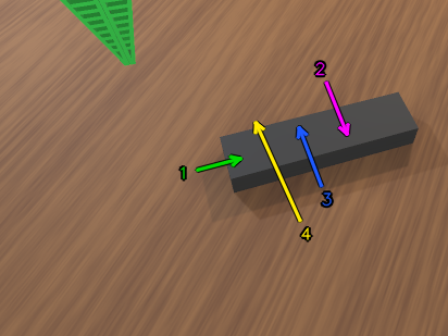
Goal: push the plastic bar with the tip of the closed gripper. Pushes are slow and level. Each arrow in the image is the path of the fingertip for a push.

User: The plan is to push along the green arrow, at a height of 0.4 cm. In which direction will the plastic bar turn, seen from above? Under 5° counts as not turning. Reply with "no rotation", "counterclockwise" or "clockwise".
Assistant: no rotation
